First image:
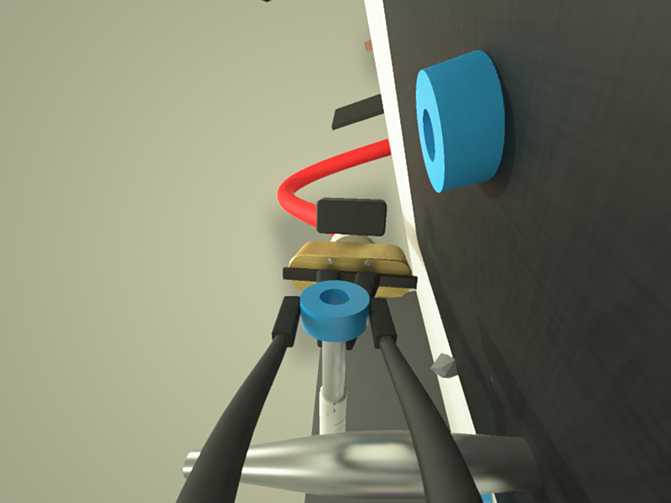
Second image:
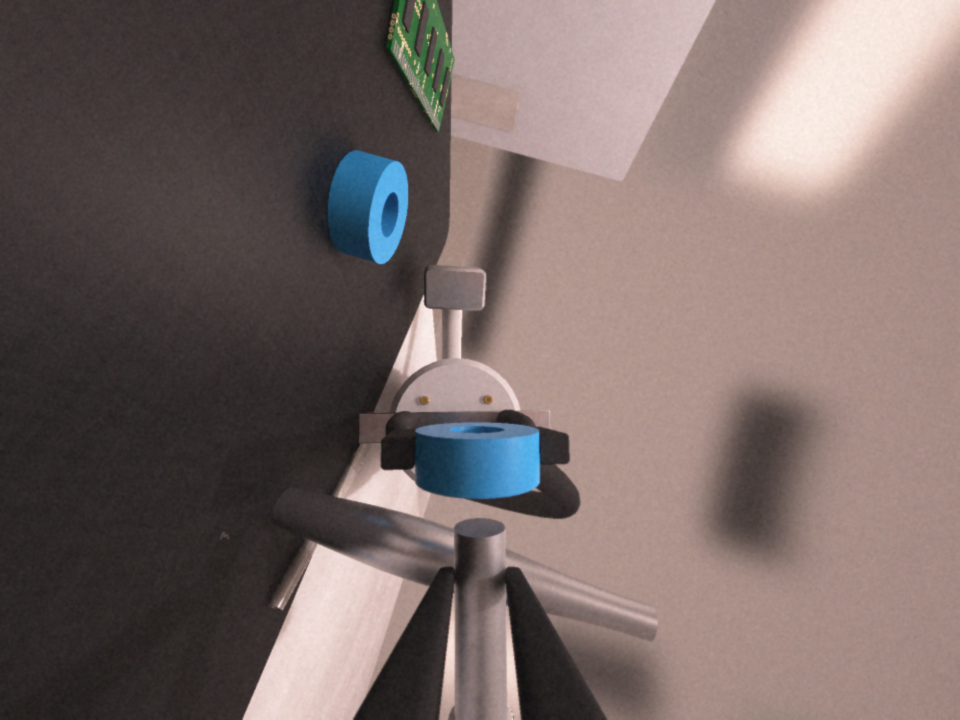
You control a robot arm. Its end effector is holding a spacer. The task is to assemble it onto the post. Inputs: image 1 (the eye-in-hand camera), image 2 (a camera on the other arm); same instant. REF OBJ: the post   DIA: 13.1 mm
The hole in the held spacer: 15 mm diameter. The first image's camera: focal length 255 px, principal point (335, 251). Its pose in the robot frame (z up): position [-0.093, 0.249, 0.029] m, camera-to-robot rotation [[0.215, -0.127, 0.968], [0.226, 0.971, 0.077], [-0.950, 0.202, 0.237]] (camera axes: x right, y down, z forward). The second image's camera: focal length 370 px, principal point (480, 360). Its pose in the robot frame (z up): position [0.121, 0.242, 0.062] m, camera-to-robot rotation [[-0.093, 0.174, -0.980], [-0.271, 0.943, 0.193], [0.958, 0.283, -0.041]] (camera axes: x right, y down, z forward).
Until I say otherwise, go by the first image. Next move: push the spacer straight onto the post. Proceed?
Not yet. Move the spacer 5 mm away from the viewer. Then slide it straight on.
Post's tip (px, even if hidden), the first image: (334, 330)
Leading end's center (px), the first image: (334, 319)
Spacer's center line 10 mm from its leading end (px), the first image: (334, 302)
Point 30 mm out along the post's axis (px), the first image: (335, 281)
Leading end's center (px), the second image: (477, 479)
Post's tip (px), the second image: (479, 527)
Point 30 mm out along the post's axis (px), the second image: (478, 409)
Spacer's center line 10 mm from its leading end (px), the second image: (477, 442)
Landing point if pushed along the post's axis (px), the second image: (477, 519)
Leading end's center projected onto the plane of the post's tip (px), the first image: (334, 336)

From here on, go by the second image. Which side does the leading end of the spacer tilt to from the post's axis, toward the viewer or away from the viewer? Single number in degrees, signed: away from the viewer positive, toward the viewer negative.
1

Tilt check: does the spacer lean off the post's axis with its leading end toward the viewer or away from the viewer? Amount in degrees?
Away, 1°
